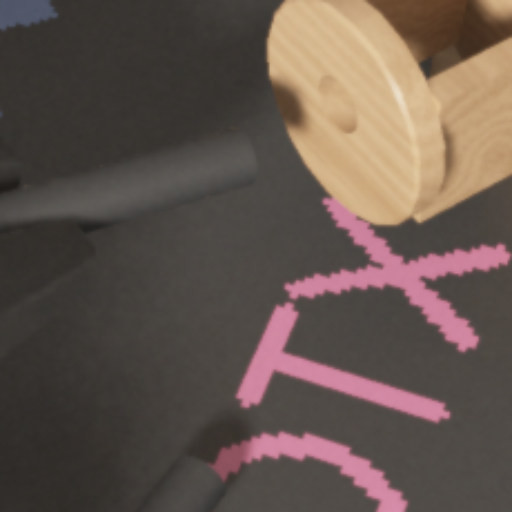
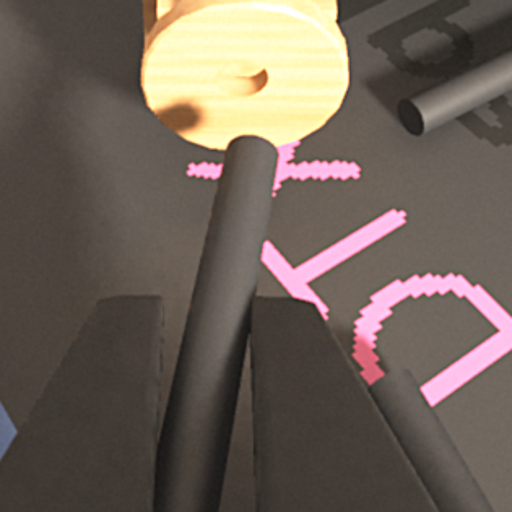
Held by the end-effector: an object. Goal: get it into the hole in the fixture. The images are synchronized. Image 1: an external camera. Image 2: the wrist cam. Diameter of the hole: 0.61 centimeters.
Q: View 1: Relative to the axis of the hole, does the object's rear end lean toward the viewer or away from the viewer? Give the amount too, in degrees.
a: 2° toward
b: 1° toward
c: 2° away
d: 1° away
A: c

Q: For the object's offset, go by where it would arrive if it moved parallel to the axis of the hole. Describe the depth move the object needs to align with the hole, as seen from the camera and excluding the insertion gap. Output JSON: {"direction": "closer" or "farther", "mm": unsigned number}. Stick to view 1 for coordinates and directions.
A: {"direction": "farther", "mm": 1.1}

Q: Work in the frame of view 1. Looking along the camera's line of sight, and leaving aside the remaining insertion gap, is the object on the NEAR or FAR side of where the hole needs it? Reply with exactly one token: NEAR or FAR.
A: NEAR

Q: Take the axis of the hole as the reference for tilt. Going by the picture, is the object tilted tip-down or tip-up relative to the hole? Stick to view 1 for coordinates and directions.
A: tip-down

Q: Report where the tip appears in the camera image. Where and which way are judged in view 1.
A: (243, 155)

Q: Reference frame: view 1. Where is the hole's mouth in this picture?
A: (337, 104)

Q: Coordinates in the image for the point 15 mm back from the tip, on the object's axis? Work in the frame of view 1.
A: (97, 197)

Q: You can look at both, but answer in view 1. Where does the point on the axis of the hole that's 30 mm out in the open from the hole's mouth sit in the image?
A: (76, 237)

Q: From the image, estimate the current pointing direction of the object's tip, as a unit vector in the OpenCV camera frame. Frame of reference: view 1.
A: [0.93, -0.27, 0.24]

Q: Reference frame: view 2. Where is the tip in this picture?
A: (252, 153)

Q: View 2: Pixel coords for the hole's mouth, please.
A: (242, 78)

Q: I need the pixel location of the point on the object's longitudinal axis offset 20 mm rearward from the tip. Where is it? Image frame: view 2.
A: (220, 311)

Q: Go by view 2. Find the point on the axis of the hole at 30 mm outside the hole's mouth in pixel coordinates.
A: (247, 309)

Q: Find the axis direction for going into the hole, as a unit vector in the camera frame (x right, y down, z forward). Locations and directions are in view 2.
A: [0.01, -0.76, 0.66]

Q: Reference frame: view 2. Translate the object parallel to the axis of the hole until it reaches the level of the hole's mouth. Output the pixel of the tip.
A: (249, 73)

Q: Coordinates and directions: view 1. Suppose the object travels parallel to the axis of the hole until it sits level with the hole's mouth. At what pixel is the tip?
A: (344, 104)

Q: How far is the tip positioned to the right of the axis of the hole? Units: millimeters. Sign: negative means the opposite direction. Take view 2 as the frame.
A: 0.9

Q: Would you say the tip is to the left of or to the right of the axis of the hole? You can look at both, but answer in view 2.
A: right

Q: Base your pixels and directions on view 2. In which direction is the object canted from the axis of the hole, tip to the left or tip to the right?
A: right

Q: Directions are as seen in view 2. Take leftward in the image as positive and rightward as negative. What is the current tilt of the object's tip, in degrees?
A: -10°
